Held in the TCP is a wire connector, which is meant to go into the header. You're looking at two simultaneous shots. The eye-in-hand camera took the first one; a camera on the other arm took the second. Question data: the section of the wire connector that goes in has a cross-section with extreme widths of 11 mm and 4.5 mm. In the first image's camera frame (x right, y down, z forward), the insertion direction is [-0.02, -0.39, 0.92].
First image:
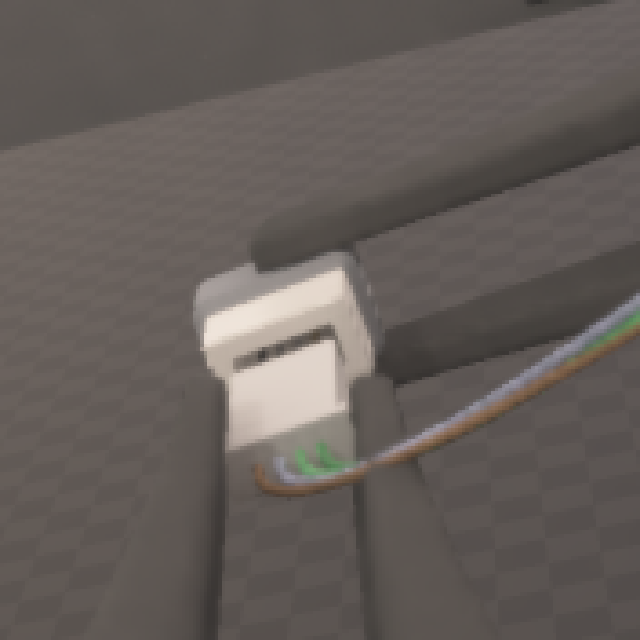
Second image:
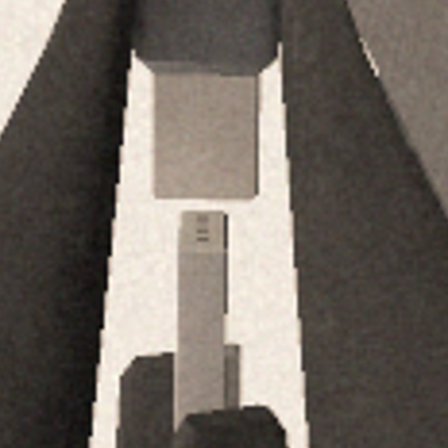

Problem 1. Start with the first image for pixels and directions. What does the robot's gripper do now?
It's lined up and straight, so slide it straight in.
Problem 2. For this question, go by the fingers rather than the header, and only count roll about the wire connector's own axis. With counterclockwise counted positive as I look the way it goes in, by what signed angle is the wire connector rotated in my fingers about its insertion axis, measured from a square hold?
20°
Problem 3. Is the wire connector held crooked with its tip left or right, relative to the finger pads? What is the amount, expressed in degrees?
0 deg
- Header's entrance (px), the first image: (289, 362)
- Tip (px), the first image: (289, 376)
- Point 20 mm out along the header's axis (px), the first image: (289, 419)
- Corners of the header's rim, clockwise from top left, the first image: (230, 359), (332, 322), (348, 364), (246, 401)
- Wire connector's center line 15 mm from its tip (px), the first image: (289, 420)
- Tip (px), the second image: (203, 228)
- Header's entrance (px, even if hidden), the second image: (204, 174)
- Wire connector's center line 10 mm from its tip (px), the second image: (201, 330)
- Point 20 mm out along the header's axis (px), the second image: (200, 377)
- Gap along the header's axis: 5.3 mm
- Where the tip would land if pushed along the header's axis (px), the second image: (204, 174)
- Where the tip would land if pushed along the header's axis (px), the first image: (289, 362)
